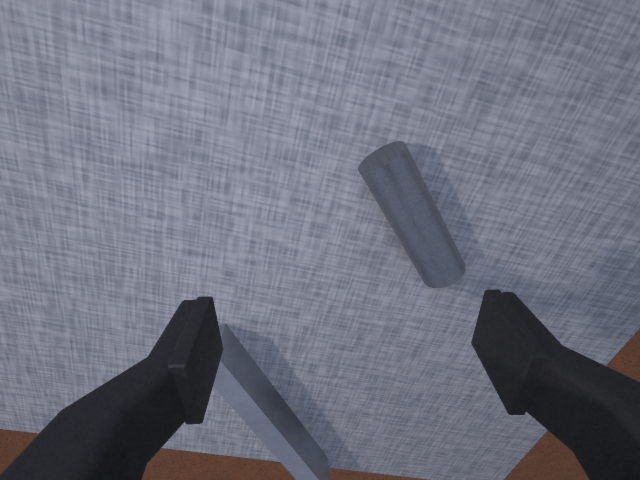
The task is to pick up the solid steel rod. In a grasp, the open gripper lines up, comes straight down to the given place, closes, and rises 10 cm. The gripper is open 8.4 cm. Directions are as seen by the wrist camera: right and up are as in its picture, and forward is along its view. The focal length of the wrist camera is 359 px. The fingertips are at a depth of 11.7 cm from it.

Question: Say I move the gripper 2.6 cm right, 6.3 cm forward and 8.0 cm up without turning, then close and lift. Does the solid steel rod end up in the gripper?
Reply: No.

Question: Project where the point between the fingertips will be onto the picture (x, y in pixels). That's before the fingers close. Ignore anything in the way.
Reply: (391, 132)

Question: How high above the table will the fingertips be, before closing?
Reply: 0.8 cm

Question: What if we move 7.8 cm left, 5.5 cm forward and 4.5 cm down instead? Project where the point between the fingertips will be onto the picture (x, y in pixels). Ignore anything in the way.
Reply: (176, 390)

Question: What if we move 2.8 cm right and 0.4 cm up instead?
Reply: (435, 309)
